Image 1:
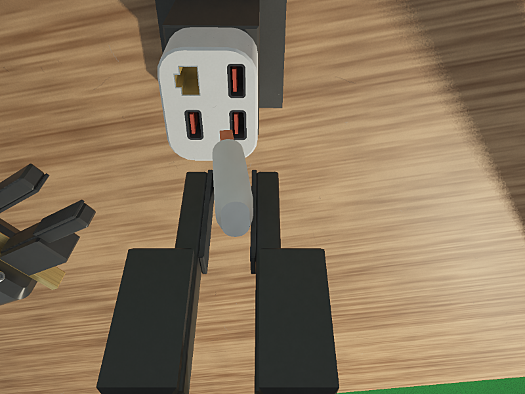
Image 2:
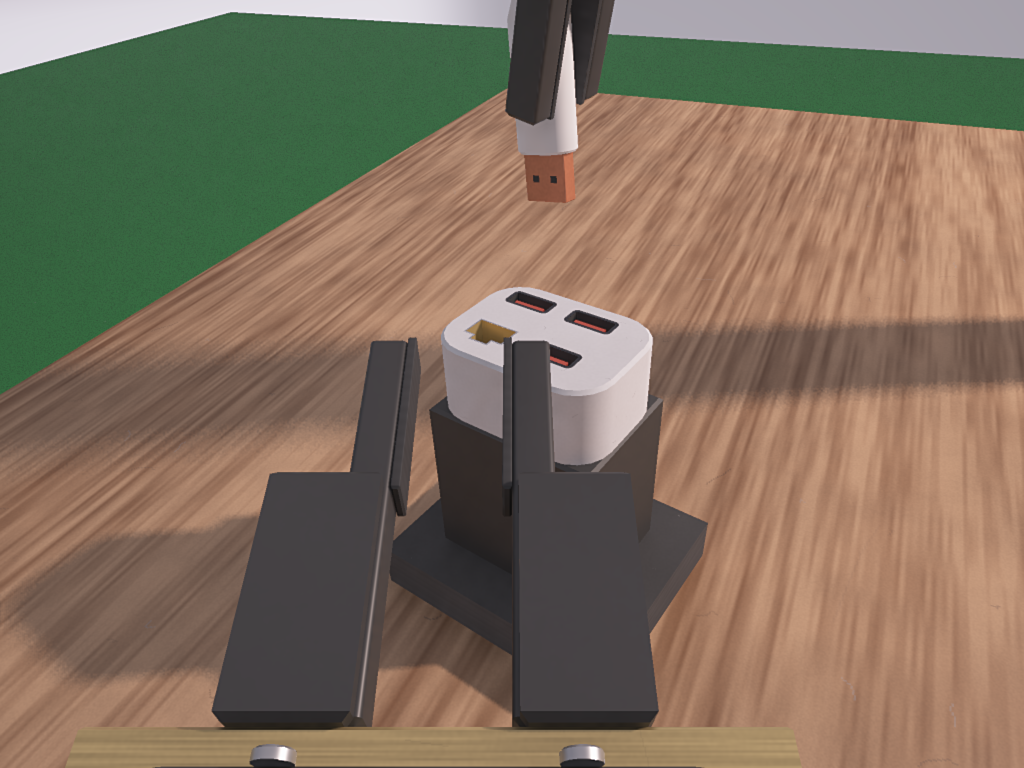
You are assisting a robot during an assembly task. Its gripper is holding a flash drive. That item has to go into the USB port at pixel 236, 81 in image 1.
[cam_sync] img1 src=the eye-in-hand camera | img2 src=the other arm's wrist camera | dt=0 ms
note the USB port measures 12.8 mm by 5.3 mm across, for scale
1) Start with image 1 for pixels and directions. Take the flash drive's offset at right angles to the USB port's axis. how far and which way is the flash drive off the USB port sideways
1.0 mm left

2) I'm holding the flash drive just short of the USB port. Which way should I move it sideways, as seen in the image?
Right.

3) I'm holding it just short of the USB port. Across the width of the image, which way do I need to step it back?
To the right.

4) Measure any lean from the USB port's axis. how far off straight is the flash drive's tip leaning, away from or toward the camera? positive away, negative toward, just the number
+10°

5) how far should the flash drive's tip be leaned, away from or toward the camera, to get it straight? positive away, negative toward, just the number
-10°

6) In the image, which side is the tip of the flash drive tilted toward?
Left

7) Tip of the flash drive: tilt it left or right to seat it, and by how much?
Right by 5°

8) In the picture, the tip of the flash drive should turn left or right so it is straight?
right

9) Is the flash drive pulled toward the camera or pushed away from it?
pushed
